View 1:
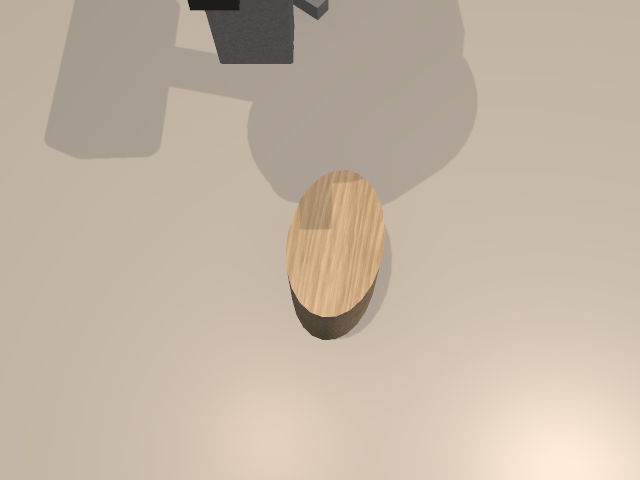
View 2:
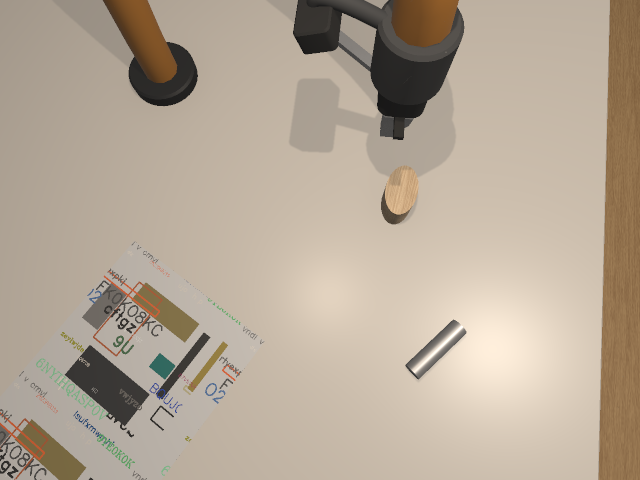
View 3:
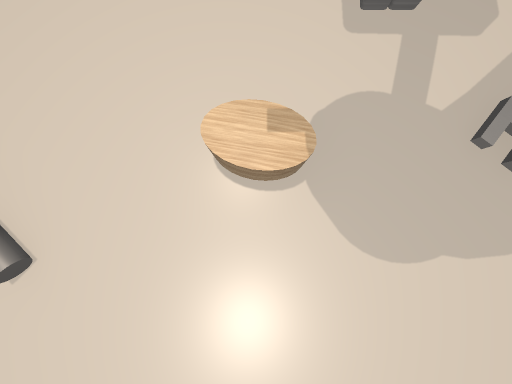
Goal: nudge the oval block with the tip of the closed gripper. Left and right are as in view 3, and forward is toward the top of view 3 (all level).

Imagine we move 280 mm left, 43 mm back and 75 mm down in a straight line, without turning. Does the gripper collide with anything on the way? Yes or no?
No
